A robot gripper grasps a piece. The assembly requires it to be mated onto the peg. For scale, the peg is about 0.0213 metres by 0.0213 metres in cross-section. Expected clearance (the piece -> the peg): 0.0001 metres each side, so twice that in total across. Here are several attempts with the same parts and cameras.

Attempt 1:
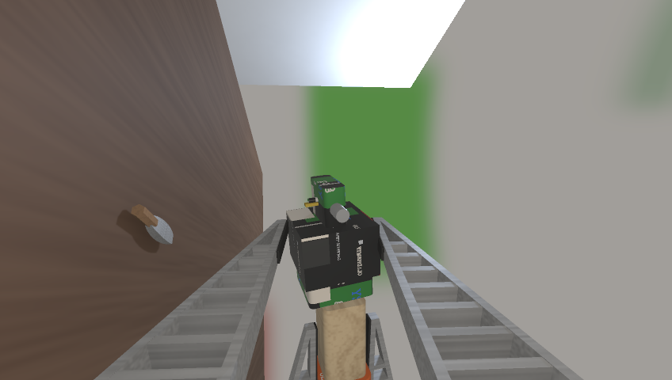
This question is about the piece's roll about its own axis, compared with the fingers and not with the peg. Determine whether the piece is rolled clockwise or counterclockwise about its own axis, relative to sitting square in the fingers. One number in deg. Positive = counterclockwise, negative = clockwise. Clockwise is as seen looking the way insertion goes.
+17
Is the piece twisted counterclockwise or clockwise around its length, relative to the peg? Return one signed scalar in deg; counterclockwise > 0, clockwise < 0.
+2
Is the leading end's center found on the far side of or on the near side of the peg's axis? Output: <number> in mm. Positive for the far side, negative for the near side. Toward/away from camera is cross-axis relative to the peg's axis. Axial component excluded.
-1
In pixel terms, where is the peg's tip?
(339, 295)
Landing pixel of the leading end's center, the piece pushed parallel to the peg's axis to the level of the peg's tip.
(333, 296)
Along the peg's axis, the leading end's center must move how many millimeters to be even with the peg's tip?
6 mm

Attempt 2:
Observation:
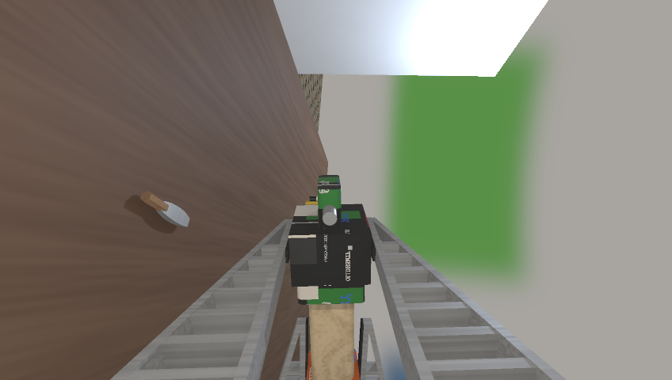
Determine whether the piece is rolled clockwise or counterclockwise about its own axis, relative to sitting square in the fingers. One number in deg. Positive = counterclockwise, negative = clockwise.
0
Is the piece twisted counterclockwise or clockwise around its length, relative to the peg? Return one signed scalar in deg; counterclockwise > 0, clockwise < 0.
0
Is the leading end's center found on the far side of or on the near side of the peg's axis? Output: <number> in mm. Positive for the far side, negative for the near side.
0
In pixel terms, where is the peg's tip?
(331, 295)
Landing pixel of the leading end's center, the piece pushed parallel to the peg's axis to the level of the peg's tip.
(331, 295)
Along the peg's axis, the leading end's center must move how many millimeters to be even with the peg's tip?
6 mm

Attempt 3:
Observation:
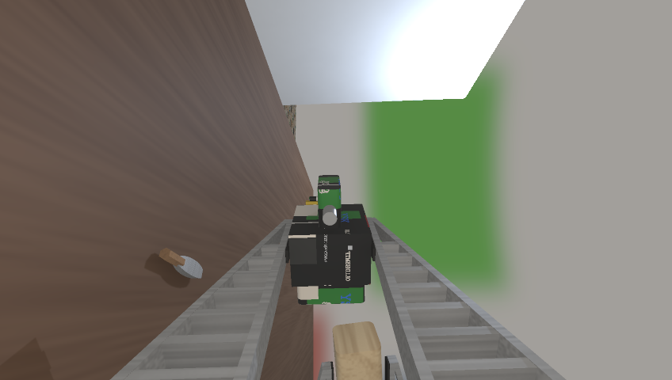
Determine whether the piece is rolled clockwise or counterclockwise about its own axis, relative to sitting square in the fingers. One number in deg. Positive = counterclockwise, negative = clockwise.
0
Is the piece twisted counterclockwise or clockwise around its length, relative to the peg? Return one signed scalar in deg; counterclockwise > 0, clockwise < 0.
-5
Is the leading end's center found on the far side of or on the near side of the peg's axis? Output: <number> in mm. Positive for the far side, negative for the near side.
+5
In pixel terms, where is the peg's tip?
(355, 336)
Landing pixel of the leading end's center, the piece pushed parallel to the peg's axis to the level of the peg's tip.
(334, 331)
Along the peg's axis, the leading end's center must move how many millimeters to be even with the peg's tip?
26 mm

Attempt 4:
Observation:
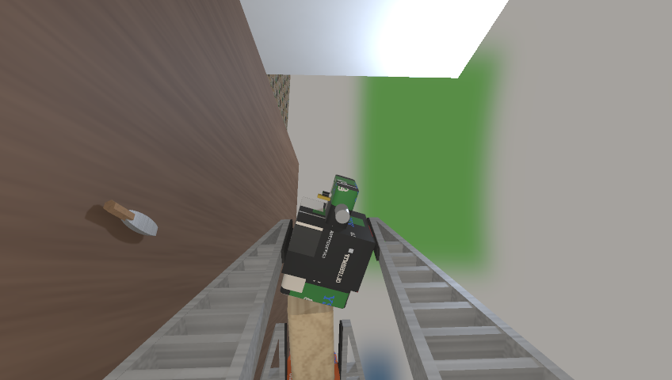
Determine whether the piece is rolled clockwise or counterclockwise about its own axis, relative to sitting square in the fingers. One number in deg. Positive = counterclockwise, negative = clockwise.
0
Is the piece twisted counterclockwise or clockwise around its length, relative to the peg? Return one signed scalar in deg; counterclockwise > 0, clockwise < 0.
-5
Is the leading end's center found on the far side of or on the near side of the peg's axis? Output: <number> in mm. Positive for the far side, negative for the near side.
0
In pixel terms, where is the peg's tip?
(309, 299)
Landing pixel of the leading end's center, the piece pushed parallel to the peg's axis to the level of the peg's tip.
(314, 299)
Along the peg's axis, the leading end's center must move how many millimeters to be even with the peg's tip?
9 mm

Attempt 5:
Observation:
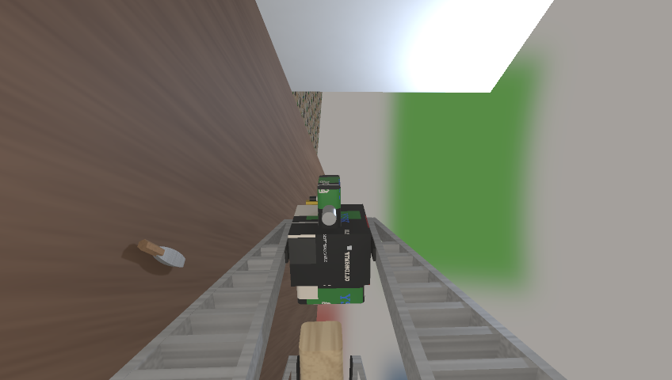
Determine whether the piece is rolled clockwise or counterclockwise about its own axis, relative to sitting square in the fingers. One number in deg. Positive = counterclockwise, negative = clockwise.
-1
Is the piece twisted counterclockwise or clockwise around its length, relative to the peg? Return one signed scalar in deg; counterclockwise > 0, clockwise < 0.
-1
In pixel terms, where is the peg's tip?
(321, 335)
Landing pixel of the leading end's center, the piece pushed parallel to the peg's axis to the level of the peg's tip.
(332, 334)
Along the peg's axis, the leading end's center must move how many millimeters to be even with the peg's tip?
28 mm

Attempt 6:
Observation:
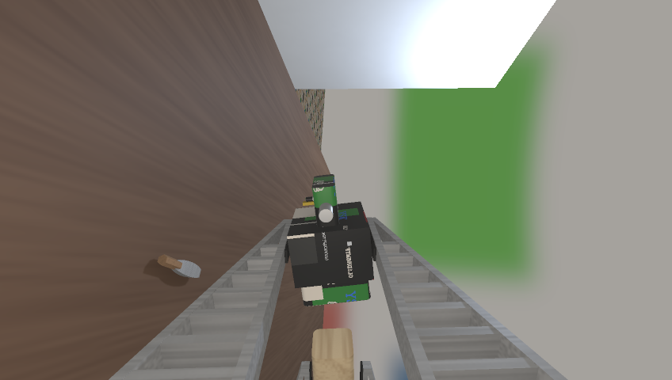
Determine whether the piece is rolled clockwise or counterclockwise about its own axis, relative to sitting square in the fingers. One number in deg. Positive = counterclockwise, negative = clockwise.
0
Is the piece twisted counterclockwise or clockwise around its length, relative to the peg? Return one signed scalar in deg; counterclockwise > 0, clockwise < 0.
+1
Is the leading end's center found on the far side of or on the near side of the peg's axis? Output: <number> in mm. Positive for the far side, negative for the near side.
-5
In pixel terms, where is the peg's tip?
(332, 342)
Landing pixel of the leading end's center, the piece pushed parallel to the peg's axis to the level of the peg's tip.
(339, 349)
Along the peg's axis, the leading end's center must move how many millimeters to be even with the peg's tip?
38 mm
